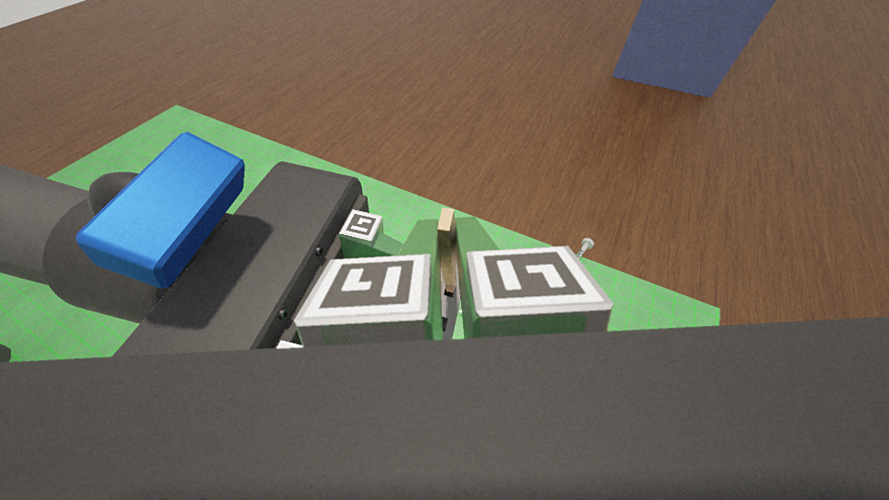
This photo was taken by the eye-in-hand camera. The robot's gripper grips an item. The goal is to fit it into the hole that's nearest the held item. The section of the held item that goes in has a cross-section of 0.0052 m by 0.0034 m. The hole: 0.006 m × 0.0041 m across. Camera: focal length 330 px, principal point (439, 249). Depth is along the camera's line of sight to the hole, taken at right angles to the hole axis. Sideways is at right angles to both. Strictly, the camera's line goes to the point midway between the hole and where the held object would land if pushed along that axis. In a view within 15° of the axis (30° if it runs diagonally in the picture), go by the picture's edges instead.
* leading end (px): (451, 286)
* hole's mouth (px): (449, 290)
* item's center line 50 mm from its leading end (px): (447, 241)
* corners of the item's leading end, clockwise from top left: (448, 280), (456, 281), (453, 292), (446, 291)
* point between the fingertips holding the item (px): (447, 236)
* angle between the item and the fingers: 49°
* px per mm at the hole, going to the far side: 1.9
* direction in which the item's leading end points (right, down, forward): [0.06, 0.38, 0.92]
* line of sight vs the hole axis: 31°
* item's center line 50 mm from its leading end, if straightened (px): (492, 213)
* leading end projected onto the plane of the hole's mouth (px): (450, 287)
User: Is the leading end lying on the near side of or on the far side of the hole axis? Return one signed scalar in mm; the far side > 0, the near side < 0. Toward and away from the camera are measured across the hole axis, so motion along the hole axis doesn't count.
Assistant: 2
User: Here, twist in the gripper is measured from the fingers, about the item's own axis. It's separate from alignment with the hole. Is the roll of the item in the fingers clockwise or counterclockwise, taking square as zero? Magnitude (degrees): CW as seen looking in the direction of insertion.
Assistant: clockwise, 14°
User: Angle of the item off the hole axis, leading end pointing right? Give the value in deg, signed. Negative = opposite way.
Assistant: 9
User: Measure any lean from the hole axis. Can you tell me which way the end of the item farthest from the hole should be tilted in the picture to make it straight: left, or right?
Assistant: Right
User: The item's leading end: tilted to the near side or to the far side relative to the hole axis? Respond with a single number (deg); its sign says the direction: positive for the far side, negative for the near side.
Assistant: 19
